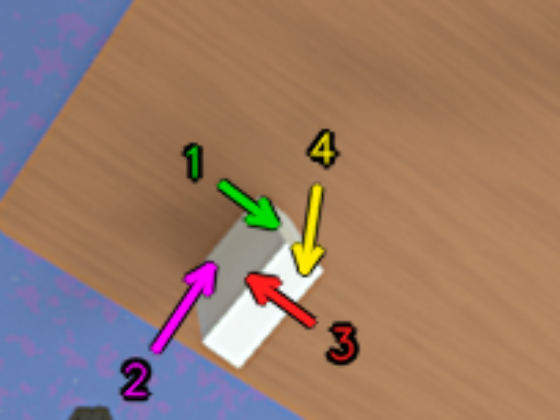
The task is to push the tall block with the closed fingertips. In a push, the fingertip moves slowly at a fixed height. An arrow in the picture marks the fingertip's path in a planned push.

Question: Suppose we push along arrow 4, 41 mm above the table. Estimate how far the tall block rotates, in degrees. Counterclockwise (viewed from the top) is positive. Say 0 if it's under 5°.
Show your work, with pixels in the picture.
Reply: The push goes from (317, 188) to (304, 270).
In the picture, it goes mostly down.
The center of mass is at (249, 274). Projected to the push's height, it's at (253, 284).
The push's line passes right of the center of mass.
Pushing down, right of the center of mass, turns it clockwise.
Answer: -19
